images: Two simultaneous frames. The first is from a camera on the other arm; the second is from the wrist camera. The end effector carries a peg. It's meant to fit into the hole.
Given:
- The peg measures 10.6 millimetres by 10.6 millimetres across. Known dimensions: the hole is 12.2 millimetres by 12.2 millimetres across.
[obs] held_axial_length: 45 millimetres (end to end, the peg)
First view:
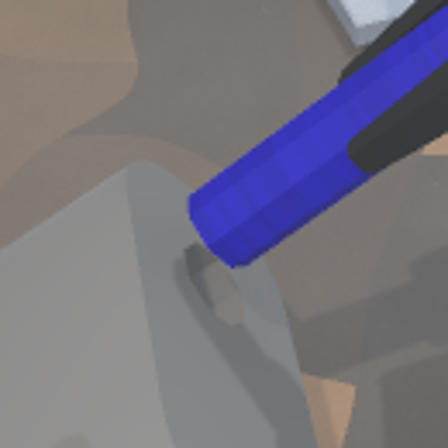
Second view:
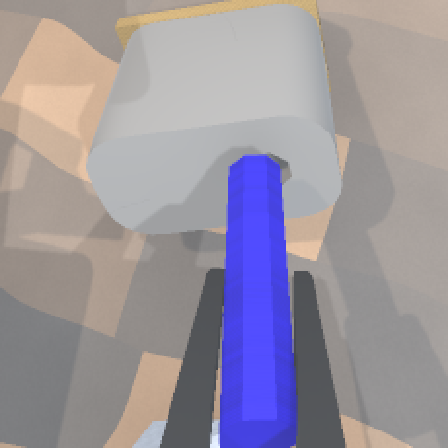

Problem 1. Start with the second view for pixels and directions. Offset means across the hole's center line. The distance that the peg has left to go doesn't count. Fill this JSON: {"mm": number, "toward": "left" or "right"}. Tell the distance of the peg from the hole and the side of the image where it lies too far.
{"mm": 1.9, "toward": "left"}
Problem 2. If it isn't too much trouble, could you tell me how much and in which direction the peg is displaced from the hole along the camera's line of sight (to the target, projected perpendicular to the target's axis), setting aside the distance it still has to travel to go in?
8.0 mm toward the camera
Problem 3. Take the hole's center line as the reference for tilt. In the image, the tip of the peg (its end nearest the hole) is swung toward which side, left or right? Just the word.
left
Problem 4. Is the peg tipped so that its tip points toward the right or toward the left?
Its tip points toward the left.
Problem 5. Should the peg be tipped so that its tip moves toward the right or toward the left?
Its tip should move toward the right.
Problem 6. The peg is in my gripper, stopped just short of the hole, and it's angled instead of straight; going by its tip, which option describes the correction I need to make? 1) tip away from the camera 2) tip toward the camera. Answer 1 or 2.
2
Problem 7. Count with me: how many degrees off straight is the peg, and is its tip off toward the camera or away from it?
2 degrees, away from the camera.
